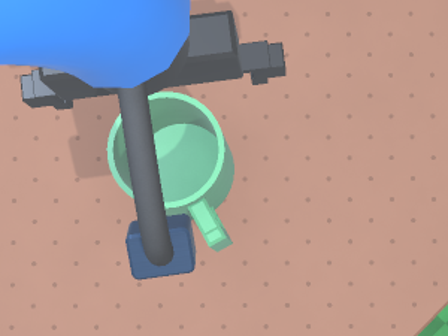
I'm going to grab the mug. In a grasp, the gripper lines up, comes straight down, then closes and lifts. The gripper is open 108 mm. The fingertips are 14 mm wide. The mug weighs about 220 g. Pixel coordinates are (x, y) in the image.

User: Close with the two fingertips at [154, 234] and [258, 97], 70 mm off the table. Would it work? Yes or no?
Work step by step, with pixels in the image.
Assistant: Way in: clear.
The fingers overlap it by 33 mm from their tips.
Width at the pads: 61 mm
Once gripped, the pads press on it about 10° from head-on.
Weight: about 220 g
Center of mass: [181, 170], 16 mm horizontally from the middle of where it's gripped
The pads can hold that.
Answer: Yes
